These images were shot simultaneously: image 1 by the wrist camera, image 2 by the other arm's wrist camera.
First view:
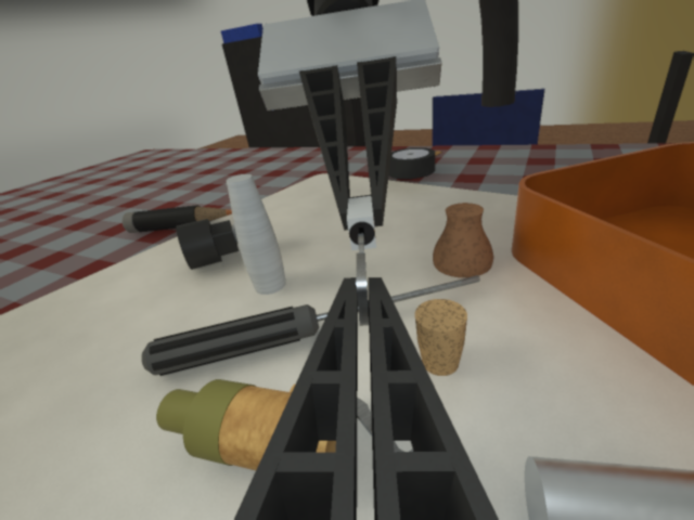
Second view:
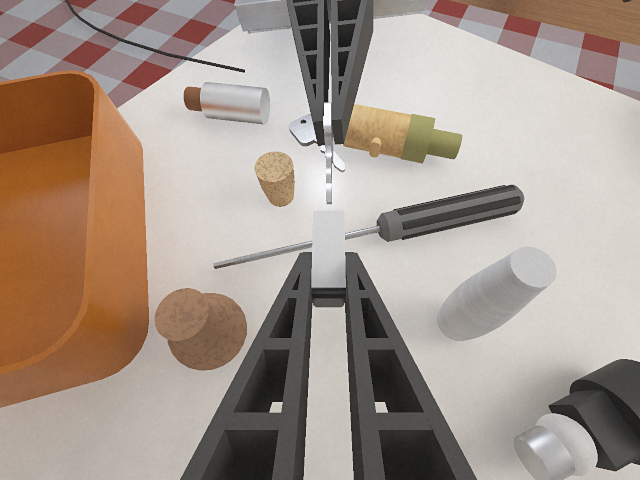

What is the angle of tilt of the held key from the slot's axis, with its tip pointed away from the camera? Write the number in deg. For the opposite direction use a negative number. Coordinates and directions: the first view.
-4

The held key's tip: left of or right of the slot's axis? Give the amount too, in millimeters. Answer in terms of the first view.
0.4 mm left

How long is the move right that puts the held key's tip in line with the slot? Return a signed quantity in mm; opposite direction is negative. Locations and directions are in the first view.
0.4

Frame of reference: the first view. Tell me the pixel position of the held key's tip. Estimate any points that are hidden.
(361, 235)

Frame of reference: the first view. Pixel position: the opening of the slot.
(362, 233)

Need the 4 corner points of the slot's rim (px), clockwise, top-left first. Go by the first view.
(358, 227), (363, 227), (365, 239), (360, 240)

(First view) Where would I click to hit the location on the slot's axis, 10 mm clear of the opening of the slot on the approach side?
(362, 242)

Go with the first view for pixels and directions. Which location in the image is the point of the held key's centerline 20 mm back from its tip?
(361, 259)

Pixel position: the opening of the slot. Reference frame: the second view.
(328, 220)

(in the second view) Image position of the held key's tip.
(329, 203)

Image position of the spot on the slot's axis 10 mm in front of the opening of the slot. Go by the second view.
(328, 198)

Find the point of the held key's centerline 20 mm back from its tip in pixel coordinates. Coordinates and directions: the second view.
(329, 165)

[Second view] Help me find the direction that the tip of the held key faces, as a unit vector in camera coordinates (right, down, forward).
[0.00, 0.88, -0.47]

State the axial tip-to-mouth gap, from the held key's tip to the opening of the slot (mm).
6.7

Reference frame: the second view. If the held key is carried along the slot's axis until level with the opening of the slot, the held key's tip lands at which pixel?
(329, 217)

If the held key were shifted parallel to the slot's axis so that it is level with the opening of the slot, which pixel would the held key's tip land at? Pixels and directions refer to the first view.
(361, 229)
